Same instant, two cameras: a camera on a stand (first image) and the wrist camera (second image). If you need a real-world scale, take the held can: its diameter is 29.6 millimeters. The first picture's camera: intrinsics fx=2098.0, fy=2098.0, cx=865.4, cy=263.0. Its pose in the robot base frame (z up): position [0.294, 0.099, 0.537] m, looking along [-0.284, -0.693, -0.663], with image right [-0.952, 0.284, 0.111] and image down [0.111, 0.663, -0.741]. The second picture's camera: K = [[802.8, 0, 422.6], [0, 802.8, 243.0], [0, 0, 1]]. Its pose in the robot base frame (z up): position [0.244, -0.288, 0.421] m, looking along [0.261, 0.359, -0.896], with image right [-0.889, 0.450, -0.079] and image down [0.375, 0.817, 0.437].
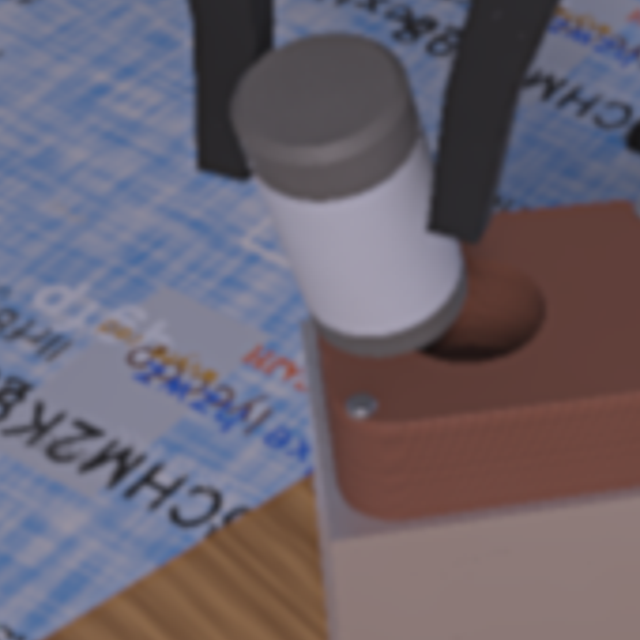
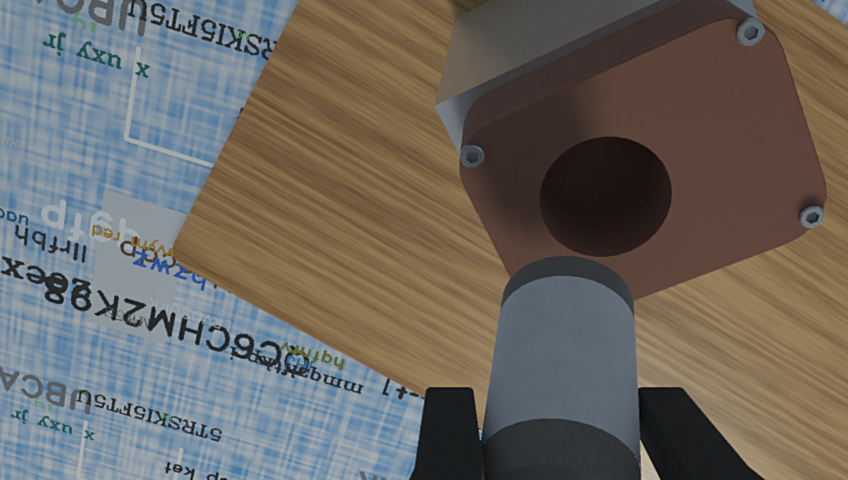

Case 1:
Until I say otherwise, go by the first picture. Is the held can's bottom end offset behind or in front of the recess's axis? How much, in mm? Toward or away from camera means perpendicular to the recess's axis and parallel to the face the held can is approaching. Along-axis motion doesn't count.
in front, 14.2 mm

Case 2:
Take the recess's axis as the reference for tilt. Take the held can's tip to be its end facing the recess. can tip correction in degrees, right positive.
-10

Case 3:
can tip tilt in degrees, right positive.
10

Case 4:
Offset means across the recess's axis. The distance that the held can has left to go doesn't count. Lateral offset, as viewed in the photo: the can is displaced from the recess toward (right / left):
Left

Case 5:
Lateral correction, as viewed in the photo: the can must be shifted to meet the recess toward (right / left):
Right

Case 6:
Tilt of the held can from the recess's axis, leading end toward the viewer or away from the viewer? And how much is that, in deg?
away, 10 degrees

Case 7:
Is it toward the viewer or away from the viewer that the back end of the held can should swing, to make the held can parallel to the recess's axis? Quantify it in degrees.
away, 10 degrees

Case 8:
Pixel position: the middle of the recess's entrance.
(468, 309)

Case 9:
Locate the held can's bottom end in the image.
(390, 298)

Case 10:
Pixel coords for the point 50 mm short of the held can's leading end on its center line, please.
(330, 124)

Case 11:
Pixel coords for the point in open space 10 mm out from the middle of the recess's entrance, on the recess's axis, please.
(467, 272)

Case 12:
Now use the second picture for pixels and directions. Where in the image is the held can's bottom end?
(567, 300)

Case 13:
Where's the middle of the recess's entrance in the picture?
(605, 198)

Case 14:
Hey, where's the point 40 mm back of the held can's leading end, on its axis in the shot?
(559, 440)

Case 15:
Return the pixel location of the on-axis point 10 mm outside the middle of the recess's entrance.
(610, 215)

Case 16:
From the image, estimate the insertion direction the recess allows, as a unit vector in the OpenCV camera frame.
[0.08, -0.44, 0.90]

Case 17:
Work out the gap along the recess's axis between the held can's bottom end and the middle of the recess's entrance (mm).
17.0 mm

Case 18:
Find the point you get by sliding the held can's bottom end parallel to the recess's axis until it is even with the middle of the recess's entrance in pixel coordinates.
(561, 266)

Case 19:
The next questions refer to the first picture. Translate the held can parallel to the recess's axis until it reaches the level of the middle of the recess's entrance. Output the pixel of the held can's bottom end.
(394, 362)

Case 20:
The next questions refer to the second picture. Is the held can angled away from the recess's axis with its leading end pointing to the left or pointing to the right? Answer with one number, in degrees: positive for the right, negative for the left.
9

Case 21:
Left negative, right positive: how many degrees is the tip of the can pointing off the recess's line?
9°
